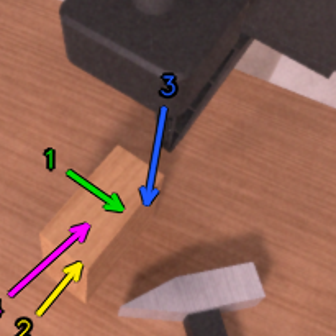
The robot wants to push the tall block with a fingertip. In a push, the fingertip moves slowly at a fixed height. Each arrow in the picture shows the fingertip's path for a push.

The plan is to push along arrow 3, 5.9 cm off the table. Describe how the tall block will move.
It slides, and turns clockwise by about 20° (seen from above).
